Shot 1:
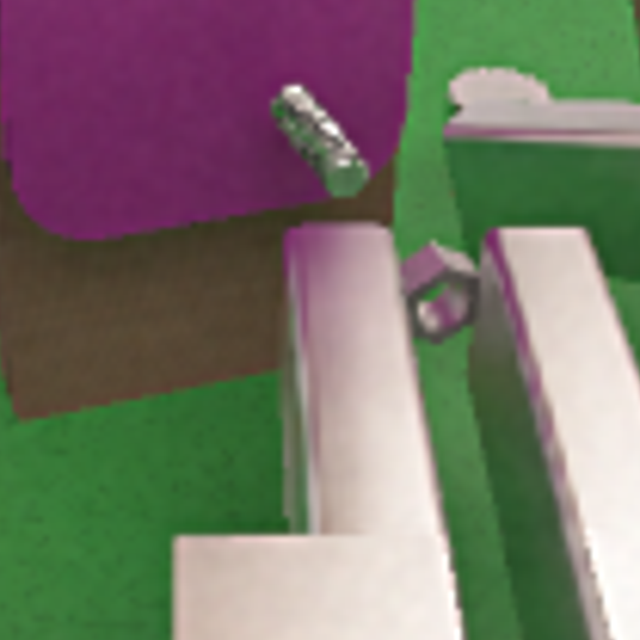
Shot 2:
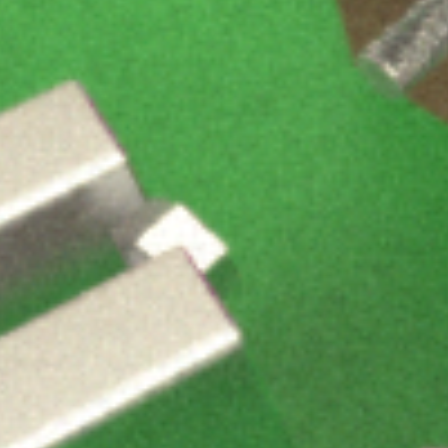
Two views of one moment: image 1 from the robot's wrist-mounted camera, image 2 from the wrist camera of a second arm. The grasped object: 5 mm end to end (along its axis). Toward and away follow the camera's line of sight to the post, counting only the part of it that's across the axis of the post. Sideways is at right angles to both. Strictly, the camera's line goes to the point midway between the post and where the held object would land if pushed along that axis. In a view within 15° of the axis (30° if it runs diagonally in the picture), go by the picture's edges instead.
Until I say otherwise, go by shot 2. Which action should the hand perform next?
It's lined up and straight, so guide it straight on.

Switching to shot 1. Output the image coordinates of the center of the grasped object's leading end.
(425, 281)

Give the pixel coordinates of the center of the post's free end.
(347, 179)

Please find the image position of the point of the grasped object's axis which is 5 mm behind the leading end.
(443, 306)

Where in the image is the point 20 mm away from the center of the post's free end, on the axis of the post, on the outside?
(413, 265)

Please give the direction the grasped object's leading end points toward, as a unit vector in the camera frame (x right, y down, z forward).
[-0.30, -0.54, 0.78]

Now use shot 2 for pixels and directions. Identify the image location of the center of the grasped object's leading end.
(198, 238)

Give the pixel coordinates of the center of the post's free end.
(378, 78)

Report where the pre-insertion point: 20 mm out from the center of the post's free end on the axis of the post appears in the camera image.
(225, 214)

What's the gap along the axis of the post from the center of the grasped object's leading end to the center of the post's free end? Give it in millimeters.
23.2 mm

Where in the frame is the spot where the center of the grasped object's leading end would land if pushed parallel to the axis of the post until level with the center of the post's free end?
(378, 78)

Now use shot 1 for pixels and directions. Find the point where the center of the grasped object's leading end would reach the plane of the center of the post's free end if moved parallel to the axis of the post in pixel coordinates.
(347, 179)
